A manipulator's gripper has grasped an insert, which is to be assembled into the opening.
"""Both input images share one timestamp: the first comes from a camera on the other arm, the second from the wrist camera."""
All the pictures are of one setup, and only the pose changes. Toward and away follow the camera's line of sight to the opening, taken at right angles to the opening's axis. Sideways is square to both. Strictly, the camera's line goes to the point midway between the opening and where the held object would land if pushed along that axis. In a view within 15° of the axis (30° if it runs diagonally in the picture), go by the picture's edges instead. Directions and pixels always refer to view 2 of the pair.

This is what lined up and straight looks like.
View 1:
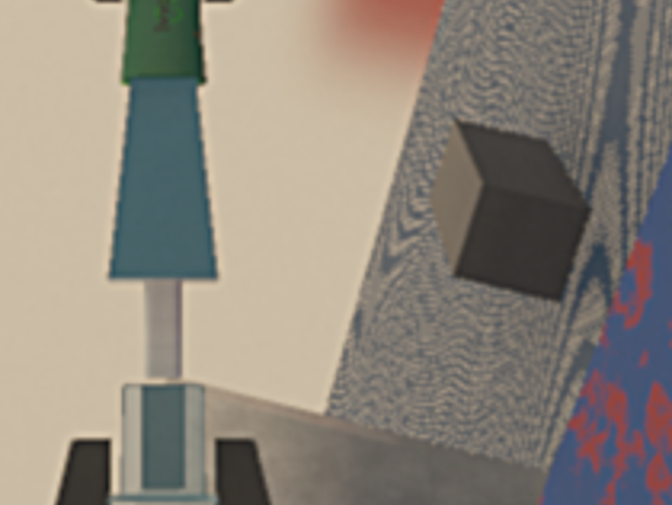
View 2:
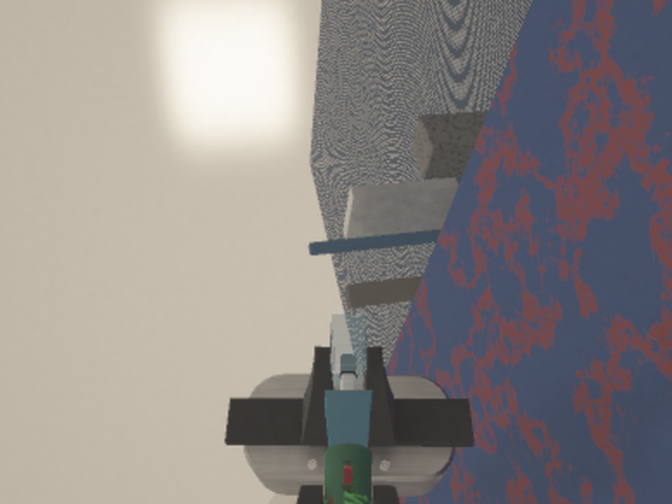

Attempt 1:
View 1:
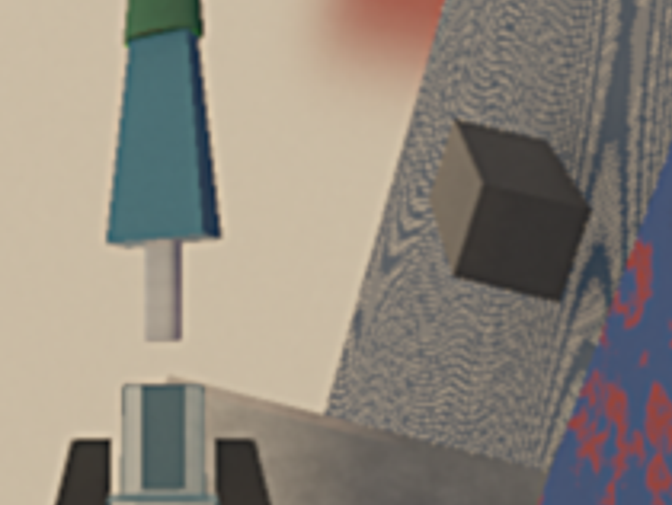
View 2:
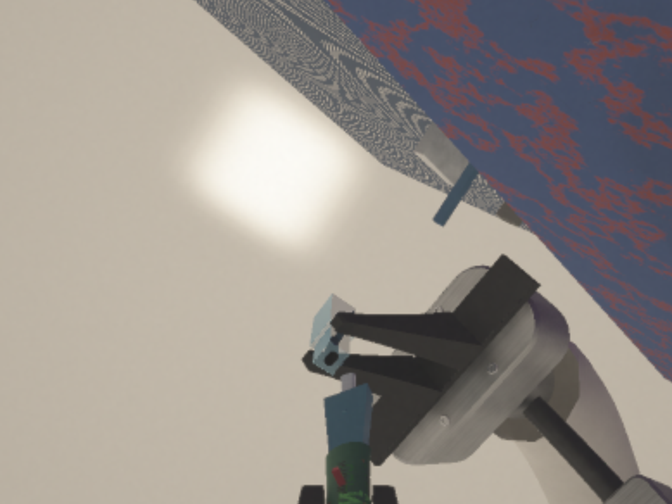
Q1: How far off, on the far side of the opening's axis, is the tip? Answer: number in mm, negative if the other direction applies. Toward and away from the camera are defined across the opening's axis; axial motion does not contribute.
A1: 4.2
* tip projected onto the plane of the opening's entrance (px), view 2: (348, 369)

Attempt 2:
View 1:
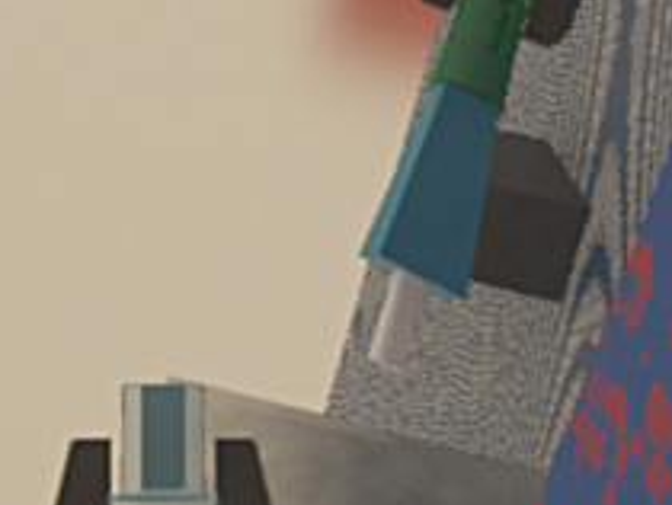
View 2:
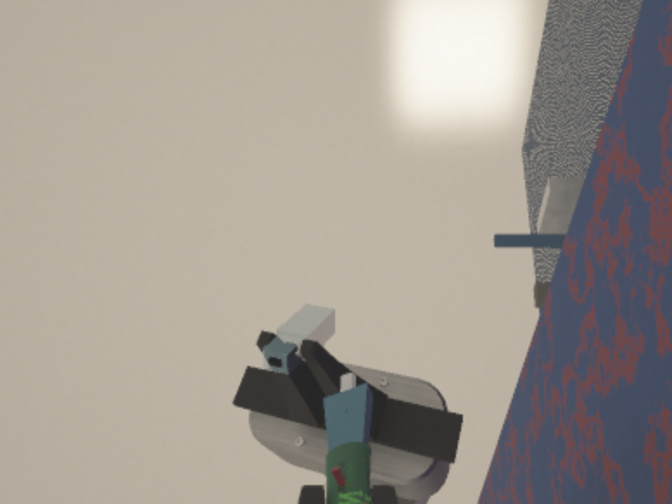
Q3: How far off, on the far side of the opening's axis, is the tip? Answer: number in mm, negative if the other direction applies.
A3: -20.1
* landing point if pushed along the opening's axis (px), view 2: (351, 373)

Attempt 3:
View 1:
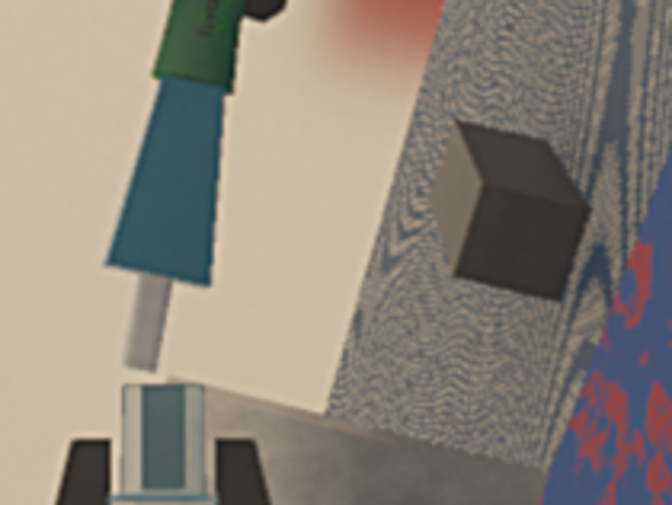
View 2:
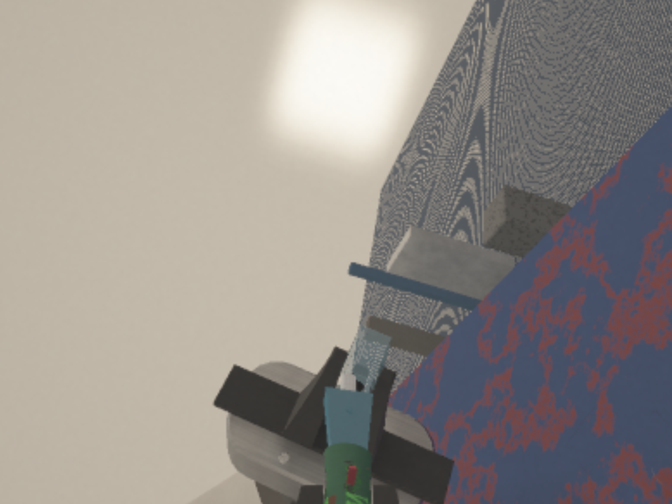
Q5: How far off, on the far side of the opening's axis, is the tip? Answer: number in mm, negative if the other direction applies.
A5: -2.8
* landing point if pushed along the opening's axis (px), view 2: (349, 374)

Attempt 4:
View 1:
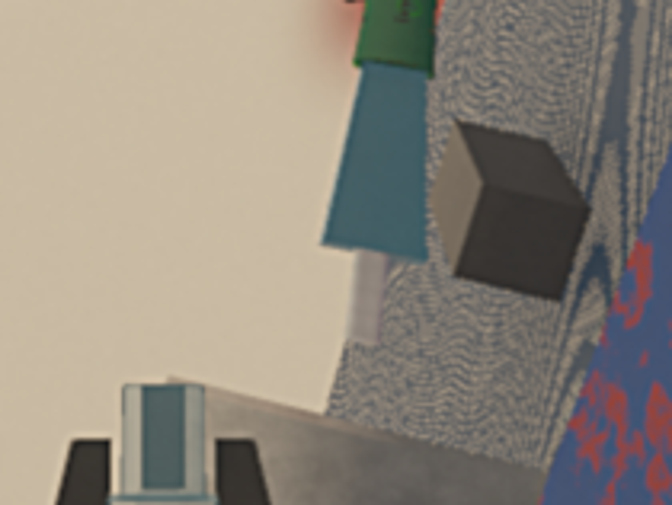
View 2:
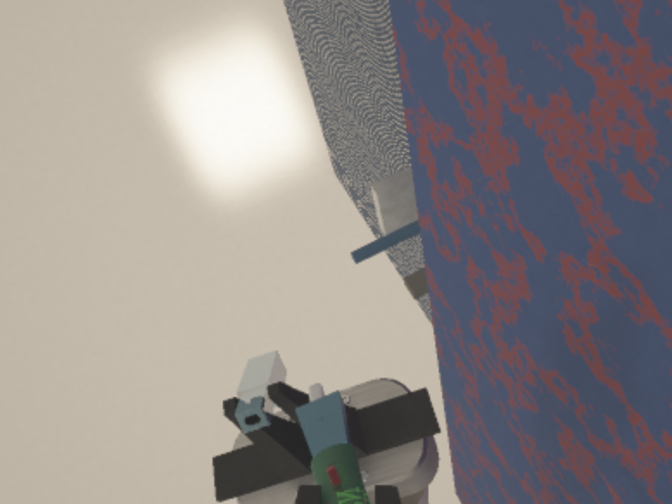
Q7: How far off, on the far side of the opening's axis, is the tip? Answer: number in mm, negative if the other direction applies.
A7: -21.9
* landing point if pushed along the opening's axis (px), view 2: (316, 379)

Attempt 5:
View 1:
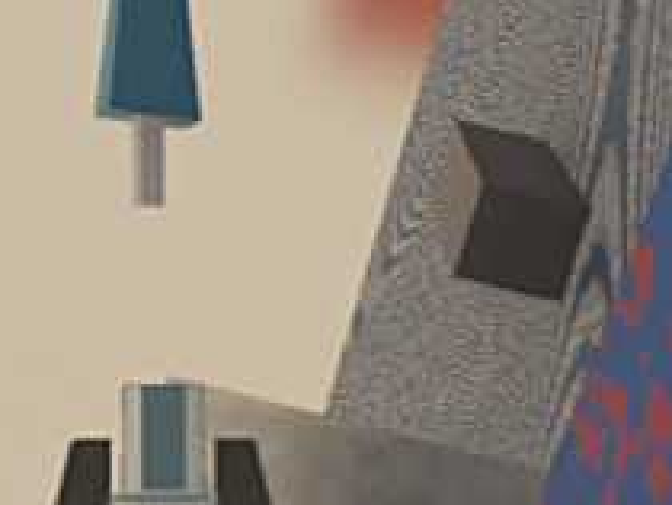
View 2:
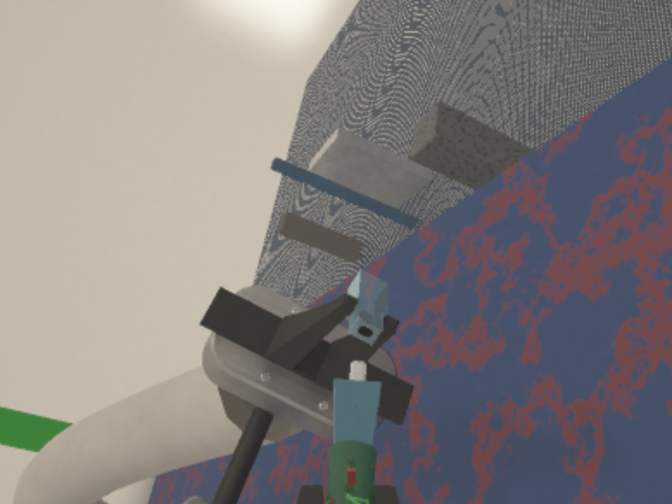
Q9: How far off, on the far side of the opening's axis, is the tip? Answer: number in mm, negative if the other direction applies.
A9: -1.3
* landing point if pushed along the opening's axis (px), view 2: (360, 328)
